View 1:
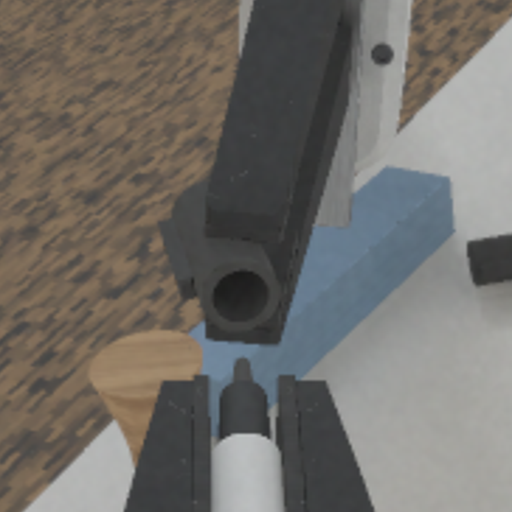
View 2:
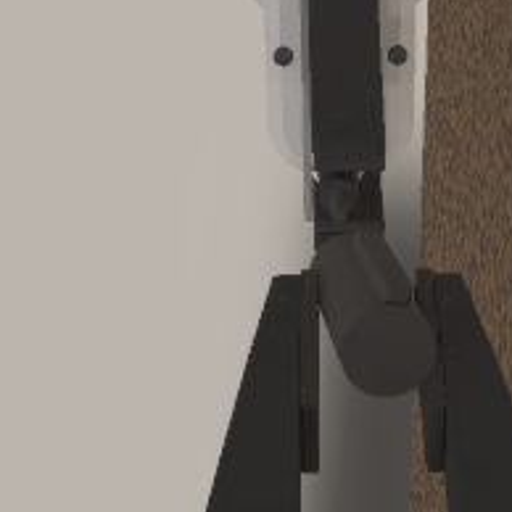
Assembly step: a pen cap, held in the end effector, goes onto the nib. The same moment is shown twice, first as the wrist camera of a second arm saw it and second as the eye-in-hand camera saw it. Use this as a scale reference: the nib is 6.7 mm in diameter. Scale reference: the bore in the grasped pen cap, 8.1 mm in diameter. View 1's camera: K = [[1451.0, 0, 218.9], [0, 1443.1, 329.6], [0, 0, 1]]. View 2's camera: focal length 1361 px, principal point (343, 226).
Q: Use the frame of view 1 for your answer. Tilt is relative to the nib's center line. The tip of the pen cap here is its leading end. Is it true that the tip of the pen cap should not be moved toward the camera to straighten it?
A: Yes

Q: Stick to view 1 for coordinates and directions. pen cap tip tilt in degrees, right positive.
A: 9.1

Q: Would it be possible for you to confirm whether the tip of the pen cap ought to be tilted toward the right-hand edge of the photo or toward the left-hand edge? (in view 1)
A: It ought to be tilted toward the left-hand edge.

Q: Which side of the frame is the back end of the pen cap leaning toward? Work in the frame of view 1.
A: Left

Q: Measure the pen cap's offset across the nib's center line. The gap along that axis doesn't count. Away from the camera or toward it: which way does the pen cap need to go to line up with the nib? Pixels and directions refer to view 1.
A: toward
